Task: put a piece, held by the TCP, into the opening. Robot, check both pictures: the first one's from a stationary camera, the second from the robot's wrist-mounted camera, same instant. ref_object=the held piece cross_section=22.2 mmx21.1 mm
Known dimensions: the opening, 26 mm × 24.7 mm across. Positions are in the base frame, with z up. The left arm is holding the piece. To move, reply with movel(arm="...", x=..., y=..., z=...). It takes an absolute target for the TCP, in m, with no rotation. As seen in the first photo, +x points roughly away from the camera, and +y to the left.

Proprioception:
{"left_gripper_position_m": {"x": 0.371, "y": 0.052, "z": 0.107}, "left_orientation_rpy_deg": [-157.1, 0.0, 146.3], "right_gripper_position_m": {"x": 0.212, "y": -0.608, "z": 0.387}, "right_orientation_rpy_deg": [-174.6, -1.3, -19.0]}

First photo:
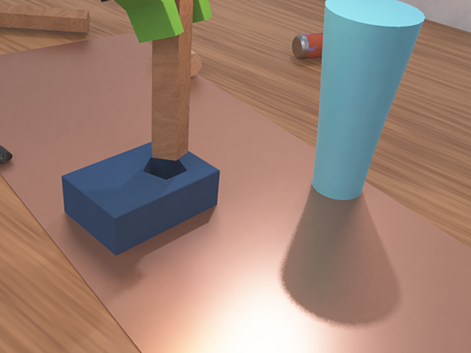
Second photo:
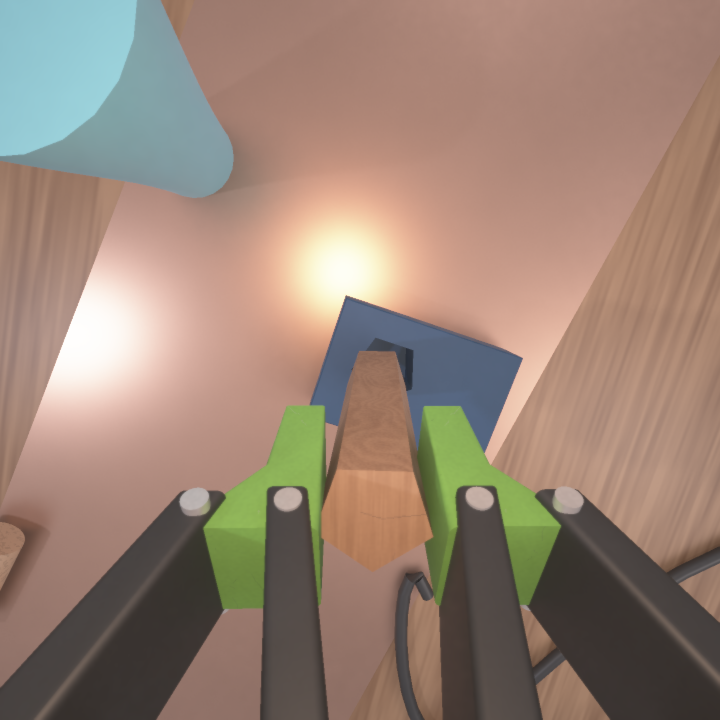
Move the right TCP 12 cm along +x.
movel(arm="right", x=0.332, y=-0.608, z=0.387)
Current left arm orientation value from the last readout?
[-157.1, 0.0, 146.3]
